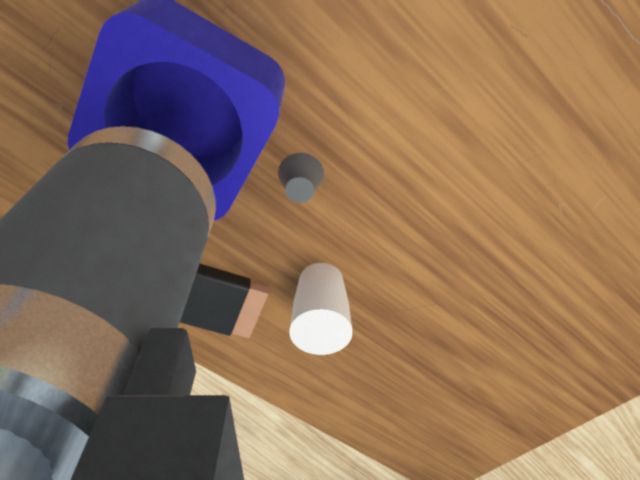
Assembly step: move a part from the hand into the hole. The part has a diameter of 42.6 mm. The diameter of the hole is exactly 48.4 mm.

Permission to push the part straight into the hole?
Yes. It's lined up and straight, so slide it straight in.
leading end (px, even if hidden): [142, 194]
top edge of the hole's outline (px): [161, 61]
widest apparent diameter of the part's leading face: 143 px
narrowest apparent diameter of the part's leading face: 110 px
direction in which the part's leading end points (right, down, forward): [0.00, -0.57, 0.82]
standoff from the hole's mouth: 42.5 mm
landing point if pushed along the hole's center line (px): [178, 136]
